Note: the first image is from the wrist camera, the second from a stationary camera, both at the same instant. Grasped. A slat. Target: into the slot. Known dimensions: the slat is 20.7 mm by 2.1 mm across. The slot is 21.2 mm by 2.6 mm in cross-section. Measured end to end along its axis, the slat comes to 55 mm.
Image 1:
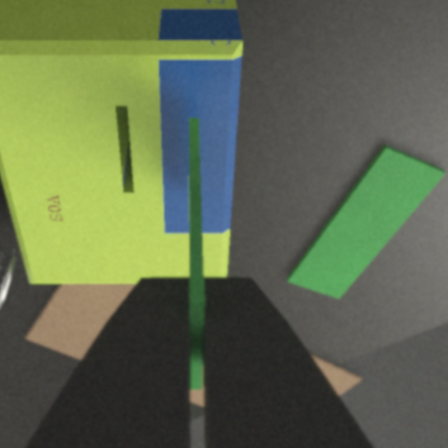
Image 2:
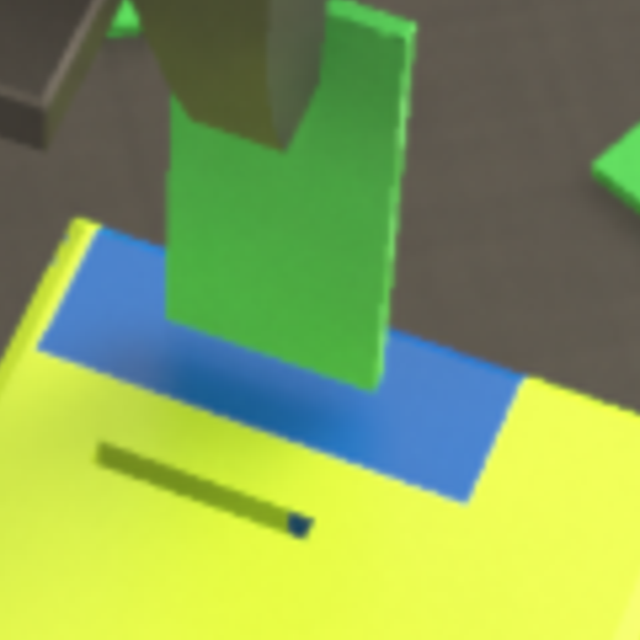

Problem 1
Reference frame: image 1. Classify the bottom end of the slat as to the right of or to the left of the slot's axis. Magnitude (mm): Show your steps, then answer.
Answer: Tip at (193, 162), slot at (125, 151)
Gap along the axis ≈ 2.9 mm
Pushed straight in, it lands at (193, 155)
Its miss has a component of 68.2 px to the right
Scale that way ≈ 4.51 px/mm
Offset = 68.2 / 4.51 = 15.1 mm
Answer: right, 15.1 mm
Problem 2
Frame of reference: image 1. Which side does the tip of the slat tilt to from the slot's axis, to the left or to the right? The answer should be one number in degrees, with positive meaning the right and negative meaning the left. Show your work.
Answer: Tip at (193, 162)
50 mm back along its center line: (196, 328)
If it were straight, that would be at (196, 328)
The difference has a component of 0.0 px to the left
At about 6.28 px/mm, that's 0.0 / 6.28 = 0.0 mm
Its tail end leans asin(0.0 / 50) = 0° that way
Answer: 0
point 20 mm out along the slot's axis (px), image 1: (117, 203)
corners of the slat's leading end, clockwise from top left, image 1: (188, 117), (198, 117), (197, 201), (188, 201)
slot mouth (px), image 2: (202, 490)
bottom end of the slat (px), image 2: (272, 348)
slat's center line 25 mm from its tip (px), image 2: (282, 193)
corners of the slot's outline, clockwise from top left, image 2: (99, 440), (316, 519), (305, 541), (88, 462)
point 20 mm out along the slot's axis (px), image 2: (207, 371)
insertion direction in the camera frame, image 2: [0.05, 0.61, 0.79]
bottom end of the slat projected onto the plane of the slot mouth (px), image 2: (271, 365)
